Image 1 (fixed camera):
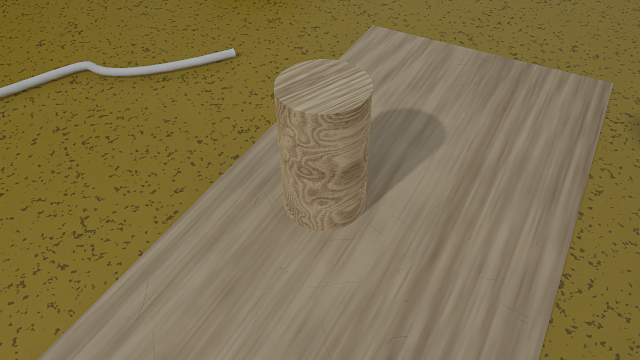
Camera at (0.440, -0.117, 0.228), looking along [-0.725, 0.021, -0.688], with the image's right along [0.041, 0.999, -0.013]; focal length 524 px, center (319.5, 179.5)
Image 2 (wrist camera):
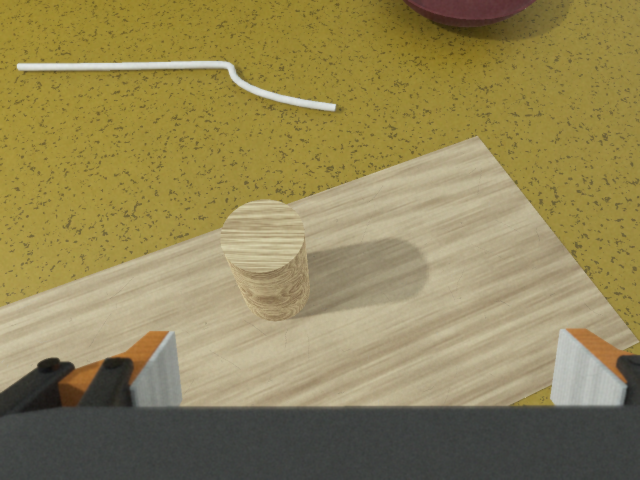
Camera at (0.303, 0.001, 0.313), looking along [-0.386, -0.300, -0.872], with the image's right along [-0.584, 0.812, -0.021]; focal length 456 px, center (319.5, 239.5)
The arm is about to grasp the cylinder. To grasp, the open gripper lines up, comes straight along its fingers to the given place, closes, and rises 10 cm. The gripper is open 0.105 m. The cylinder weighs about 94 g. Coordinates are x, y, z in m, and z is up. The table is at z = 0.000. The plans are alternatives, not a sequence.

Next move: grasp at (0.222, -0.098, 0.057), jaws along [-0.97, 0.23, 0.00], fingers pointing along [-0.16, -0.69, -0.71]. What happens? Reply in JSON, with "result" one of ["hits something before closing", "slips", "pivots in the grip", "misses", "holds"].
{"result": "holds"}

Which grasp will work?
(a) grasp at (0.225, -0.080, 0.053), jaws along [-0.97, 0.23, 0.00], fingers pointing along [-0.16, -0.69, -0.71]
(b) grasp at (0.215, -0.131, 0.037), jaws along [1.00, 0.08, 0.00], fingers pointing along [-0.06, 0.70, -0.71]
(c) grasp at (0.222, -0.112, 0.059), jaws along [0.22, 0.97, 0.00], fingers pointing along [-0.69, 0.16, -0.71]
(c)

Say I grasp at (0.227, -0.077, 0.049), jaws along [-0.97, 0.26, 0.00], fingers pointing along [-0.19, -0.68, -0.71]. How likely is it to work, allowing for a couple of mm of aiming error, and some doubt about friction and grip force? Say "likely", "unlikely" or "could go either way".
unlikely
